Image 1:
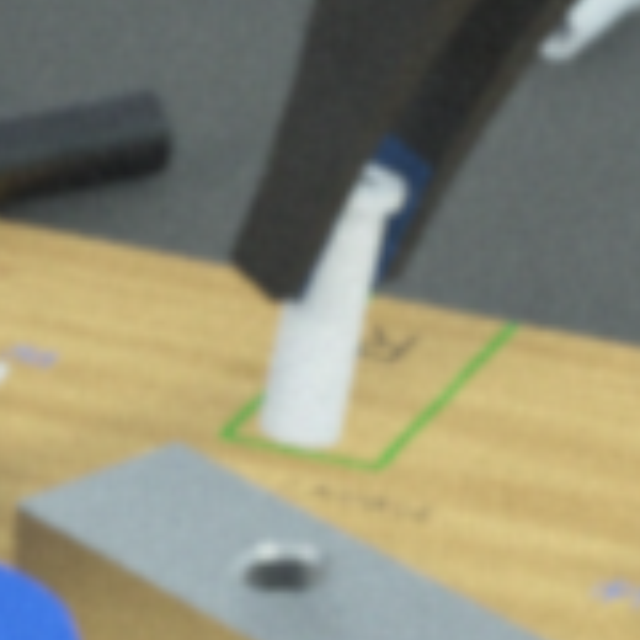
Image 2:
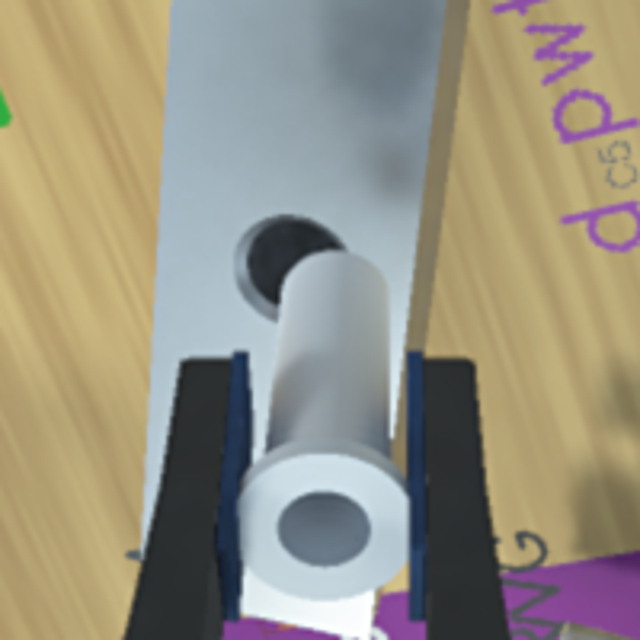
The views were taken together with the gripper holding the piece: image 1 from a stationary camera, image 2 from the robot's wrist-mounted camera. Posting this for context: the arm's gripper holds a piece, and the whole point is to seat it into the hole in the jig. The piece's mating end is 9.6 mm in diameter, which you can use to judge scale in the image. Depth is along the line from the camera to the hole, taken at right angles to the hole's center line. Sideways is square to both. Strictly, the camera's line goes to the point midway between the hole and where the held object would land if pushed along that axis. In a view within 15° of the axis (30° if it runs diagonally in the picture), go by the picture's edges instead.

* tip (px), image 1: (299, 429)
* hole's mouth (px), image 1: (283, 568)
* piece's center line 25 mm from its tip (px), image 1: (338, 235)
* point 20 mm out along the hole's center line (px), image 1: (287, 417)
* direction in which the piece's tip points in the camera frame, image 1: [-0.21, 0.96, 0.17]
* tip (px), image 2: (336, 298)
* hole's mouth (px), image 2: (293, 272)
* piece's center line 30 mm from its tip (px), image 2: (325, 509)
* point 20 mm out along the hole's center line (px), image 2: (239, 372)
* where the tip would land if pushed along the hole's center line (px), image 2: (366, 232)
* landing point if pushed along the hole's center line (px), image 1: (296, 534)
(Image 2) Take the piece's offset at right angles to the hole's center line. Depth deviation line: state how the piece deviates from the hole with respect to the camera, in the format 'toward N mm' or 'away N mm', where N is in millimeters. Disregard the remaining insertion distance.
toward 7.5 mm
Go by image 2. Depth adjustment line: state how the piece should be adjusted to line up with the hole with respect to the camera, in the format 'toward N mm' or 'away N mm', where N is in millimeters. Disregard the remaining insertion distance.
away 7.5 mm
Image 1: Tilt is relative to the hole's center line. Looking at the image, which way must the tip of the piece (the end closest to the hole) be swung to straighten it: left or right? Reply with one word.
right
